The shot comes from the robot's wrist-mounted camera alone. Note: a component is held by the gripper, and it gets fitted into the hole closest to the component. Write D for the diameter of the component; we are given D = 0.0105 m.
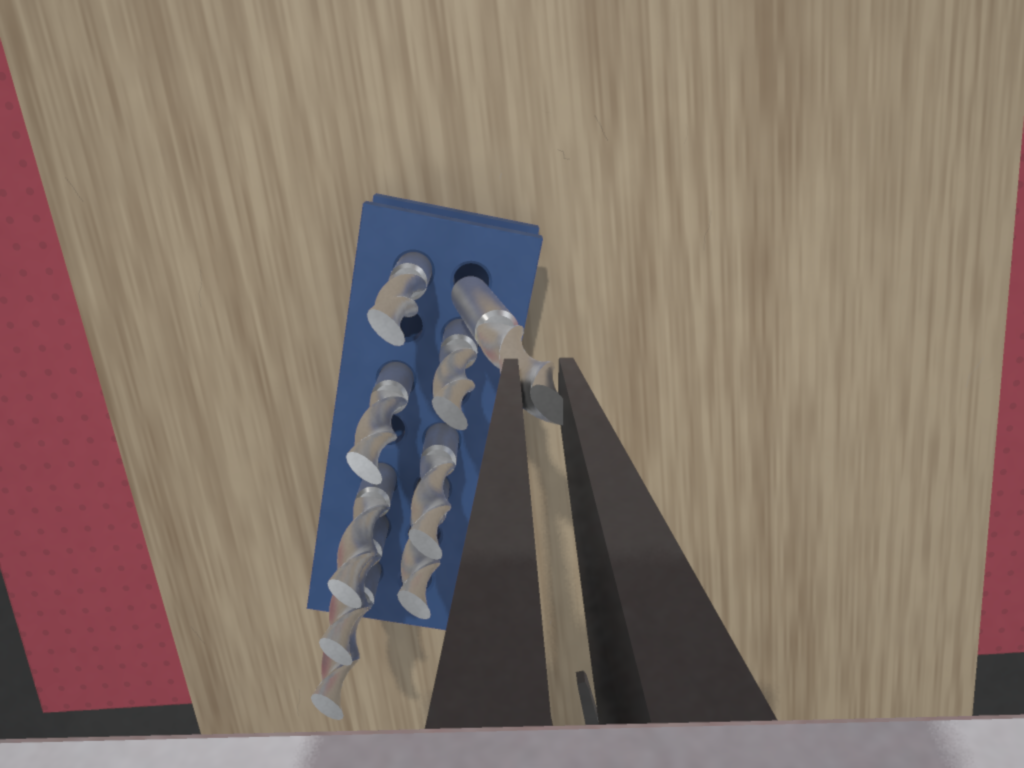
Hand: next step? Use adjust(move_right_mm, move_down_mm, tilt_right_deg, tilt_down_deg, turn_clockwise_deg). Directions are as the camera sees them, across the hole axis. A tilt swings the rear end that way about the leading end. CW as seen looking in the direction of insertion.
adjust(0.0, 0.0, -11, -1, 0)
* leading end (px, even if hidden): [469, 294]
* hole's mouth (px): [471, 281]
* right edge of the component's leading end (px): [484, 293]
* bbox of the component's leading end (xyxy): [454, 279, 484, 309]
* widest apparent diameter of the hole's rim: 36 px
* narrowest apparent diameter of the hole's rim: 35 px
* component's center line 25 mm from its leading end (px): [486, 317]
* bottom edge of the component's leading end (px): [469, 309]
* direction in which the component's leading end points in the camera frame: [-0.22, -0.33, 0.92]
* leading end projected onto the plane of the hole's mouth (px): [471, 281]
